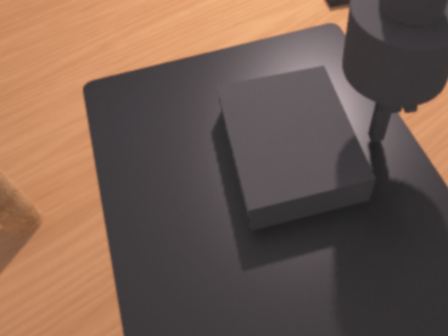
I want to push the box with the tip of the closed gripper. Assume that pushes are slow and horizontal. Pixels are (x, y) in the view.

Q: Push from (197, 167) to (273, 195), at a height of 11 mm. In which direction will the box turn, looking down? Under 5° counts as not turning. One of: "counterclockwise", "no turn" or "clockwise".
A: counterclockwise

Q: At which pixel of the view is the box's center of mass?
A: (290, 141)

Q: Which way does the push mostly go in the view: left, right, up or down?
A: right
